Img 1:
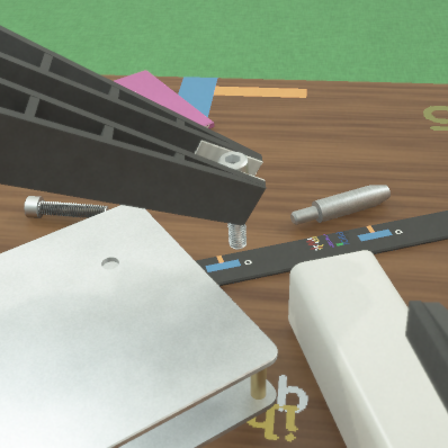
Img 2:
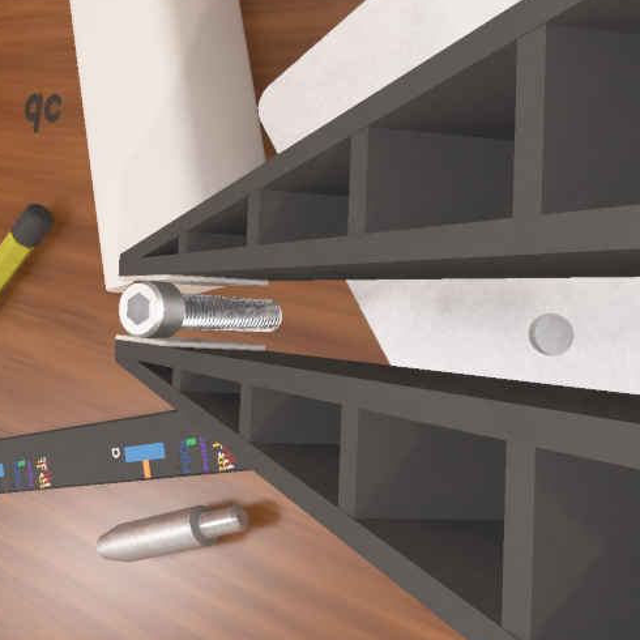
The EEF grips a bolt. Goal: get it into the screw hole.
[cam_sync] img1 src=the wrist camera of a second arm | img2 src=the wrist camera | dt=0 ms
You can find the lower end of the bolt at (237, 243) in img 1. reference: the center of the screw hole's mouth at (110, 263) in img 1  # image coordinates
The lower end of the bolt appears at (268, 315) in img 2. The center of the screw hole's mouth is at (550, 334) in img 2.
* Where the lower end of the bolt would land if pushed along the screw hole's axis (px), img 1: (238, 260)
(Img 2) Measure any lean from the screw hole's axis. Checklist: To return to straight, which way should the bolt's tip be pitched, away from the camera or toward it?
The tip should be pitched 2° toward the camera.
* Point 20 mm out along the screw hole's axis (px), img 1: (103, 218)
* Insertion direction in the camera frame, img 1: [0.06, 0.81, 0.58]
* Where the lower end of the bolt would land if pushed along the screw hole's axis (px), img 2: (293, 316)
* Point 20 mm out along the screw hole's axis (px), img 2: (485, 333)
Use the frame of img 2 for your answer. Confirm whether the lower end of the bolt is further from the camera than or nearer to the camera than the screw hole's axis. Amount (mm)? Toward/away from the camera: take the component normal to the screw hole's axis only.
Further, 44.2 mm
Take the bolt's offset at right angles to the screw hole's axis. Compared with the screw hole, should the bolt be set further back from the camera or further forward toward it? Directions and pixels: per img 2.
Further forward
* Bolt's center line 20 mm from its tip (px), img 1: (235, 197)
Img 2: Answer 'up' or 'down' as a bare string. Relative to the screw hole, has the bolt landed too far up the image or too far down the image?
up
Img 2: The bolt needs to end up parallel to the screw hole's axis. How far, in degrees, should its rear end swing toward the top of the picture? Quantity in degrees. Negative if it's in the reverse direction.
-1
